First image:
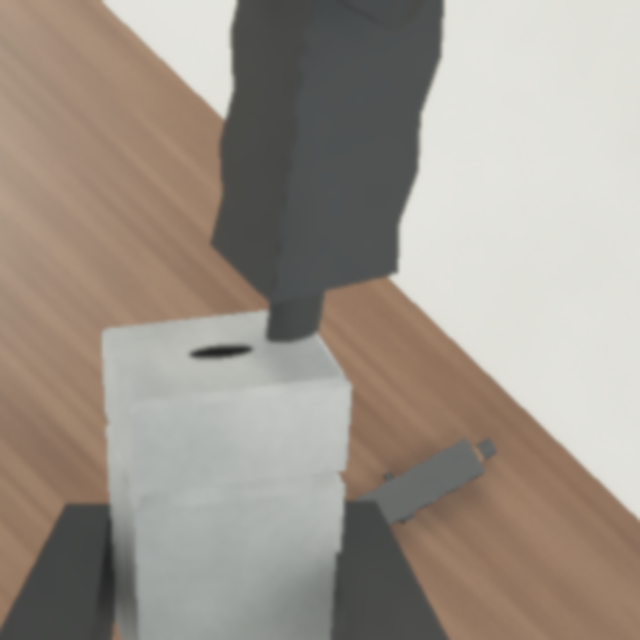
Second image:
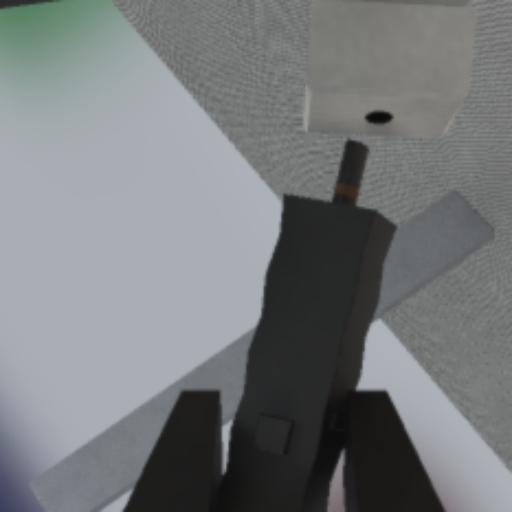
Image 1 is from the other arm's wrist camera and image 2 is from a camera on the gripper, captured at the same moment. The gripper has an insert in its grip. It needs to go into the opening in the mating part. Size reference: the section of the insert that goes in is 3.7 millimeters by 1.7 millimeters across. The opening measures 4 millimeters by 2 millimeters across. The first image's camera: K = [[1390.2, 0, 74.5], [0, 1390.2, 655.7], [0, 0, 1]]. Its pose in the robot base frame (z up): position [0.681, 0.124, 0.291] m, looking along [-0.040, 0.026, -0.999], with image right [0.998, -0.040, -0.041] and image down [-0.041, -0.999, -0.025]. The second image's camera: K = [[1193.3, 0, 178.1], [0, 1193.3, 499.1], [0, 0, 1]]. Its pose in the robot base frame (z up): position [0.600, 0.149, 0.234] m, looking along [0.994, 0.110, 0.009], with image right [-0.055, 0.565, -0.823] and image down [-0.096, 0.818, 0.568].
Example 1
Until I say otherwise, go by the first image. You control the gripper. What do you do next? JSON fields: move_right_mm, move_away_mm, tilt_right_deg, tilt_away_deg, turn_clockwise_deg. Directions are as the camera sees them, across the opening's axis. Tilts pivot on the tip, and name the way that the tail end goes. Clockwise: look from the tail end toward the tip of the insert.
{"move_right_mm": -4.2, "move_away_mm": 0.1, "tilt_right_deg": -5, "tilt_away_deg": 7, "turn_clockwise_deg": 16}

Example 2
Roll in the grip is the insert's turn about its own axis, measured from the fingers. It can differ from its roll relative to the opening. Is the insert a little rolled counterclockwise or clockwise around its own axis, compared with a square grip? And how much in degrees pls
counterclockwise, 16°
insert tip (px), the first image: (292,334)
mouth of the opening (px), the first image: (221,351)
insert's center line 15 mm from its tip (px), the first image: (328,81)
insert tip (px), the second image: (357,144)
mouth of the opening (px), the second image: (378,117)
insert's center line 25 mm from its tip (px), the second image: (282,464)
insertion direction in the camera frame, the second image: [0.08, -0.99, -0.09]
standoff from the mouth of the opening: 1 mm
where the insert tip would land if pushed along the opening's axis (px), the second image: (359,129)
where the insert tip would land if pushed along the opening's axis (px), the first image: (291,352)

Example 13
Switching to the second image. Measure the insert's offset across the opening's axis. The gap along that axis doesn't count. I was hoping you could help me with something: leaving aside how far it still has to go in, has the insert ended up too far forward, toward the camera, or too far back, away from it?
back

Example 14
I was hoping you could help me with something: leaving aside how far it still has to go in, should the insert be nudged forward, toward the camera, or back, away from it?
forward
